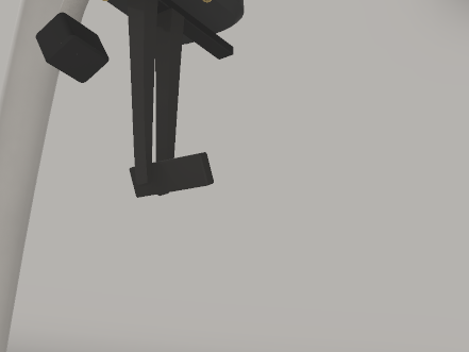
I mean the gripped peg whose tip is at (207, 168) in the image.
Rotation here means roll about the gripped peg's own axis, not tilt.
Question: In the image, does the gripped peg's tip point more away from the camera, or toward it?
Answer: Toward
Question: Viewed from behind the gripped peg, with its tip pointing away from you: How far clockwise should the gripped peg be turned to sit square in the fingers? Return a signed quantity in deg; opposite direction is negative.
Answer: -31.2
